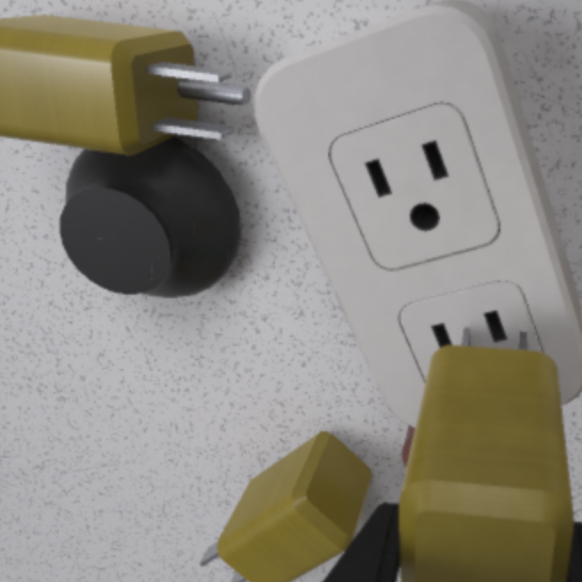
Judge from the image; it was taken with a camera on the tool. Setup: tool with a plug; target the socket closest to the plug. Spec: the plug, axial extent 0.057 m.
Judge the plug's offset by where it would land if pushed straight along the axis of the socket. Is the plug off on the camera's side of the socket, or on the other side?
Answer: the other side
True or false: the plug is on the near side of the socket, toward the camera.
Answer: False
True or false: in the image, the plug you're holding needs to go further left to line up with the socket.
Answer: True
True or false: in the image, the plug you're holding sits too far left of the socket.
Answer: False
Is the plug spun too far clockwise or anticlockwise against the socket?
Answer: clockwise
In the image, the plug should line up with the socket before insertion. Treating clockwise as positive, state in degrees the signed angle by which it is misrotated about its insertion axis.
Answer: +20°
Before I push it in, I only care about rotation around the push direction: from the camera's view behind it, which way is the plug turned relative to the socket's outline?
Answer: Clockwise
